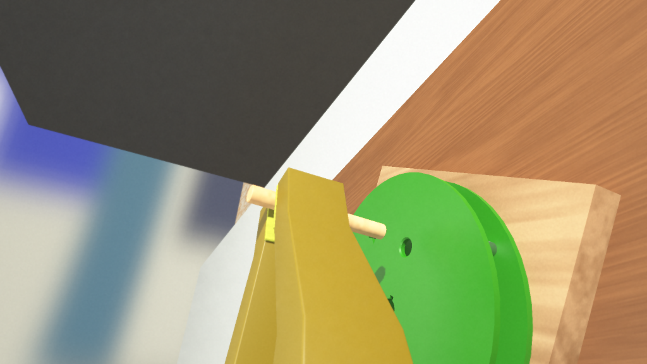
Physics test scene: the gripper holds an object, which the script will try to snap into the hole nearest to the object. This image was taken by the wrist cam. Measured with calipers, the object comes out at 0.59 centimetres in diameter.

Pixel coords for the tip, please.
(381, 231)
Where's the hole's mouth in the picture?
(405, 247)
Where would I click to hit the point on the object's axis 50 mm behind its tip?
(257, 195)
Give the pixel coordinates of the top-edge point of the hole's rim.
(407, 238)
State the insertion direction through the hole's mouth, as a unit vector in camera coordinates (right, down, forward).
[0.89, 0.27, 0.36]
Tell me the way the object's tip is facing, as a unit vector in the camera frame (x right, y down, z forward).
[0.87, 0.30, 0.39]
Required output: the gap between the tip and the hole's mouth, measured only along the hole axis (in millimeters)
11.9 mm
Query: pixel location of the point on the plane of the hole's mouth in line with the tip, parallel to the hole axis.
(407, 238)
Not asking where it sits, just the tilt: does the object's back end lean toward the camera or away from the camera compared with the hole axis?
toward
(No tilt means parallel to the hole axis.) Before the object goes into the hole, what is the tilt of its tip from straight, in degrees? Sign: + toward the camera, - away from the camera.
-2°
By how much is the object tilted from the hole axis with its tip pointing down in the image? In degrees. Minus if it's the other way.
2
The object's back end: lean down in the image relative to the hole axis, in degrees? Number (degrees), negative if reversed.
-2
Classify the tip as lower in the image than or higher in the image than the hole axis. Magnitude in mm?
higher, 3.6 mm
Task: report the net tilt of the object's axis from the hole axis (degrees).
3°
